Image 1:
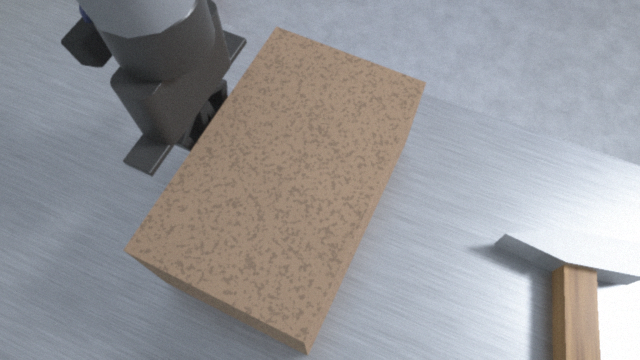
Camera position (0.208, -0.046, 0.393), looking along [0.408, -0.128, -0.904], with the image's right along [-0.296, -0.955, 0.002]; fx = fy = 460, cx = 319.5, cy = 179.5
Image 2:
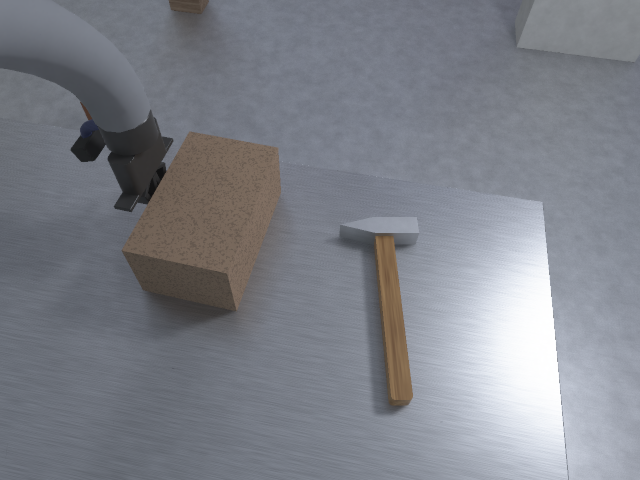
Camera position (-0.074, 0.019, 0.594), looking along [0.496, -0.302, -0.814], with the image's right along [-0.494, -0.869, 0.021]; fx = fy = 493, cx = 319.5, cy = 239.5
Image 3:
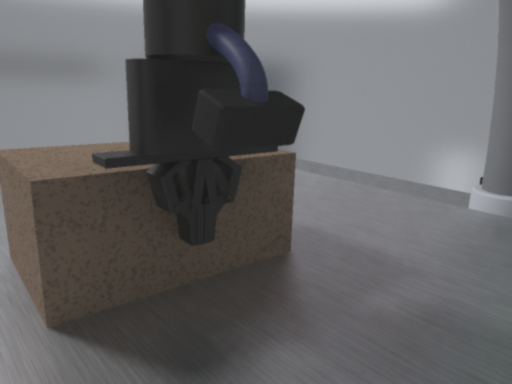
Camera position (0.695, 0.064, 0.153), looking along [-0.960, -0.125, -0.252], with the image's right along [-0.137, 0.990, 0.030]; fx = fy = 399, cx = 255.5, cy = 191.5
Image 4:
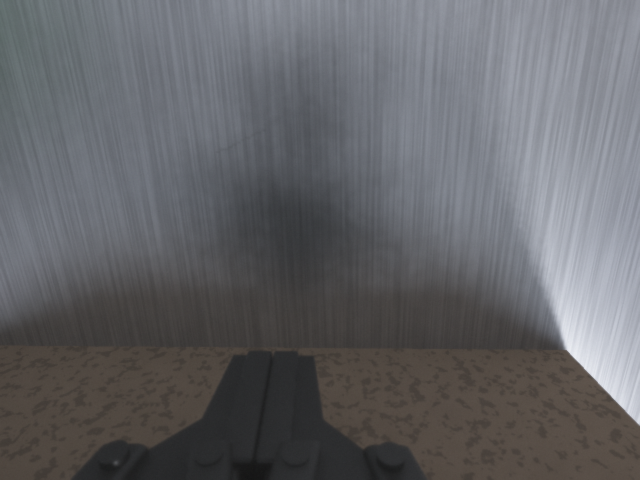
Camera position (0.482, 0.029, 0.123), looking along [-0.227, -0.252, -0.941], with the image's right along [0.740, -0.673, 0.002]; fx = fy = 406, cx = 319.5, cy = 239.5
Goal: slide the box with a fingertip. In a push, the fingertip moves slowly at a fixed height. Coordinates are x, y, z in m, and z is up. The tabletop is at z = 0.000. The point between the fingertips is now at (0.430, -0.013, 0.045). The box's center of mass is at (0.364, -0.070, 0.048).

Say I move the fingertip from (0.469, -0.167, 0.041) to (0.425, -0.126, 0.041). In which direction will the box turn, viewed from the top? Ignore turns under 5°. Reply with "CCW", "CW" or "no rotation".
no rotation
